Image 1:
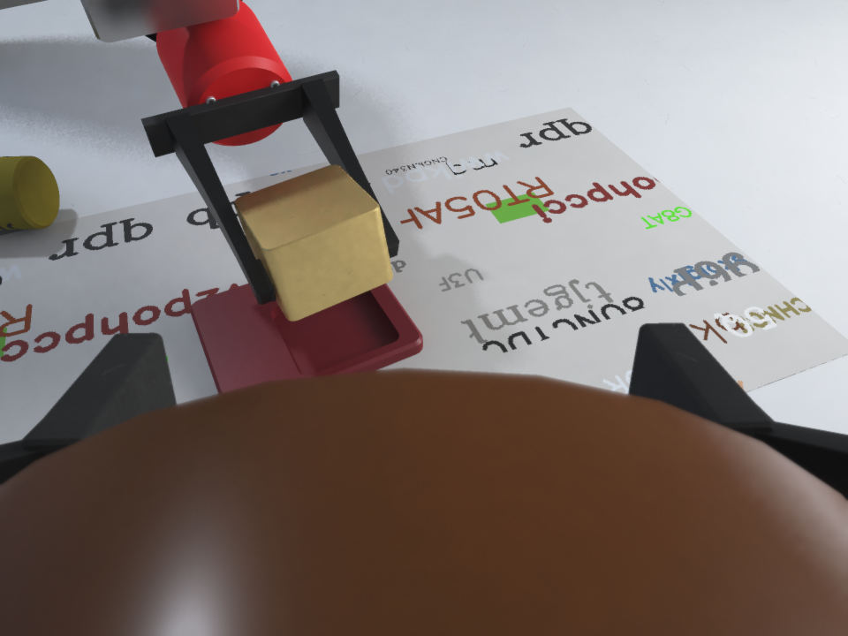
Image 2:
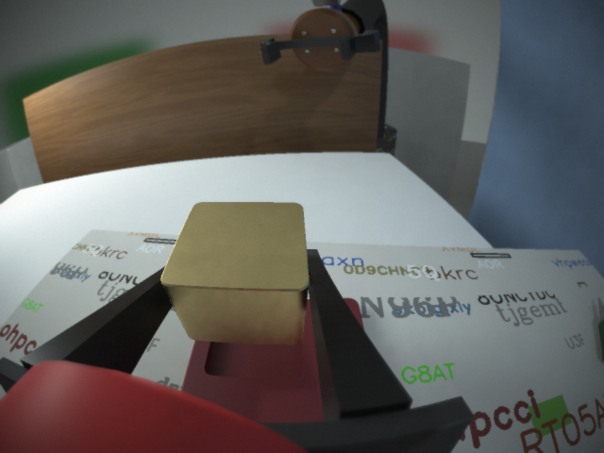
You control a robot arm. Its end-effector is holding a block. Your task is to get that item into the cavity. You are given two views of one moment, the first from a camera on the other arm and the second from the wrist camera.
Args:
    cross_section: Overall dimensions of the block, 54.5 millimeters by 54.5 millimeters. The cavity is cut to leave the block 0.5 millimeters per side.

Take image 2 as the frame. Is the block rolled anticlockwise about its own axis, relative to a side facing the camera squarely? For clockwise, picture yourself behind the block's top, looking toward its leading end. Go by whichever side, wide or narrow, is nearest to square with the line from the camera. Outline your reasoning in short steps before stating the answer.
Across its leading end, its midline runs from (198, 294) to (299, 297)
Square to the camera, that would run from (196, 303) to (298, 289)
So it's rolled about 12° clockwise
Answer: no
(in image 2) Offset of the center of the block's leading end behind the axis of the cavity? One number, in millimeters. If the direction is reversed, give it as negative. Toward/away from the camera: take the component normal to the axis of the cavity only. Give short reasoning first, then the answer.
Image 2: leading end at (247, 297), cavity at (255, 338)
Image 1: leading end at (323, 273), cavity at (333, 323)
Let g be the gap along the axis, d the offset away from image 2's camera, and s the offset to the right in image 2
s ≈ 0.1 mm
In image 2 it looks 21.3 mm out along the axis: 0.59 g + 0.81 d = 21.3
In image 1 it looks 25.5 mm out along the axis: 0.71 g - 0.62 d - 0.34 s = 25.5
Solving: g = 36.0 mm, d = 0.1 mm
Answer: 0.1
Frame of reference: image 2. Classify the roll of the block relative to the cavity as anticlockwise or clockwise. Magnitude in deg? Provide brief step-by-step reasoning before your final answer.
Across its leading end, its midline runs from (198, 294) to (299, 297)
Matched to the cavity, that would run from (198, 293) to (300, 299)
So it's rolled about 1° anticlockwise
Answer: 1 deg anticlockwise
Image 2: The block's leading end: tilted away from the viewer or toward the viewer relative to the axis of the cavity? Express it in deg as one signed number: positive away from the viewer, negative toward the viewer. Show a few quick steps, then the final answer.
Leading end at (247, 297)
30 mm back along its center line: (241, 254)
If it were straight, that would be at (239, 250)
The difference has a component of 4.7 px toward the viewer
At about 1.34 px/mm, that's 4.7 / 1.34 = 3.5 mm
Its top leans asin(3.5 / 30) = 7° that way, so its leading end points away from the viewer
Answer: 7
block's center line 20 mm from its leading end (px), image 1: (314, 239)
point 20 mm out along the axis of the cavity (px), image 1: (328, 296)
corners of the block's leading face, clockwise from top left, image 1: (257, 267), (351, 230), (395, 279), (290, 323)
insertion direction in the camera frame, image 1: [0.03, 0.70, 0.71]
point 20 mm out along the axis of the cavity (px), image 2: (251, 317)
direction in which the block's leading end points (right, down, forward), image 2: [-0.04, 0.78, 0.62]
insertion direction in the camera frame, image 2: [0.01, 0.84, 0.54]
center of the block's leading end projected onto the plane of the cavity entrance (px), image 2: (255, 337)
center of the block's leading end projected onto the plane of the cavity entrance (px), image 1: (333, 323)
